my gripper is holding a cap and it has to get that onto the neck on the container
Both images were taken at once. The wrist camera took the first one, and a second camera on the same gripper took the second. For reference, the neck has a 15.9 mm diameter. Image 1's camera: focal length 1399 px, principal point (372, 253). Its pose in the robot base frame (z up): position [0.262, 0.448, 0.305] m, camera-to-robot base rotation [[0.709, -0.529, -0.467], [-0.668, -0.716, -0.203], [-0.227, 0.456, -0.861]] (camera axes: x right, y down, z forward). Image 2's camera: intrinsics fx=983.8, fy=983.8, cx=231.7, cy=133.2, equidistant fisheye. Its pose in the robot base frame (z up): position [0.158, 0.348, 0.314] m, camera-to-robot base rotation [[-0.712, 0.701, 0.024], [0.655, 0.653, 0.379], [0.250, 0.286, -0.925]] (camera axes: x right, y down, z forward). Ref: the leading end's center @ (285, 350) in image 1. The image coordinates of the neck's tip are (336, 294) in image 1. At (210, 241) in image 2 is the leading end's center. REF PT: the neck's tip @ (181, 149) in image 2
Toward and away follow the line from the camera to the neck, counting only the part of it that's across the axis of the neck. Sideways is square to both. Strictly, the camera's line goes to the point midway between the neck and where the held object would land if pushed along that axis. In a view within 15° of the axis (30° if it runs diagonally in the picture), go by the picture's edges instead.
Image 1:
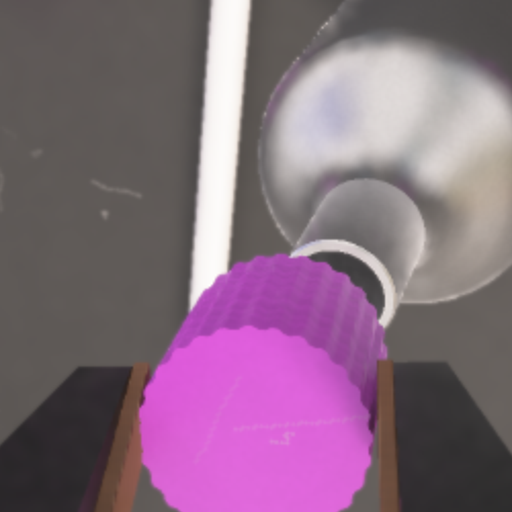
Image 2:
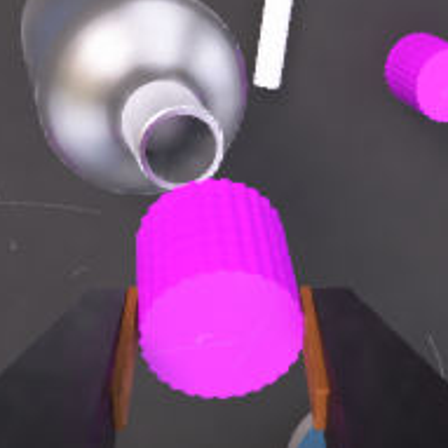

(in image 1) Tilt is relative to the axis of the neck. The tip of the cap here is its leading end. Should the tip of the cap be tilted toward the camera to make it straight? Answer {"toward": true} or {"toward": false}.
{"toward": true}
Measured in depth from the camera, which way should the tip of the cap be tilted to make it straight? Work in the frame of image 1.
Toward the camera
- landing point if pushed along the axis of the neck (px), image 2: (177, 186)
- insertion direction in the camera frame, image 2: [-0.25, -0.29, 0.92]
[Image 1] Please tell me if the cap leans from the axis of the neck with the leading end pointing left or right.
left
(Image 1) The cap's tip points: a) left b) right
a
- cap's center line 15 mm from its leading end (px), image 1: (266, 403)
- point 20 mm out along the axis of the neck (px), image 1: (294, 375)
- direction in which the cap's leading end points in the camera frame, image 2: [-0.09, -0.47, 0.88]
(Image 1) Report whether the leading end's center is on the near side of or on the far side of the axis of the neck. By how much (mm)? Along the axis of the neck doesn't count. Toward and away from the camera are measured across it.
6.6 mm to the near side
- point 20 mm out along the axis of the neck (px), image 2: (206, 187)
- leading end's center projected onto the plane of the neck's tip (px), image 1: (341, 248)
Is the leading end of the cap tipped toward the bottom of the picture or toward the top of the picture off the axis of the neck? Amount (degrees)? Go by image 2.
11° up
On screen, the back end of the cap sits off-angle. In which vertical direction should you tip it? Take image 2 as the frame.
Up
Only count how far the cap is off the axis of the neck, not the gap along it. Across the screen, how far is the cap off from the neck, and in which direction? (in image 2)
0.8 mm to the left
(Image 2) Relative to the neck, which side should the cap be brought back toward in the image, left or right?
Right
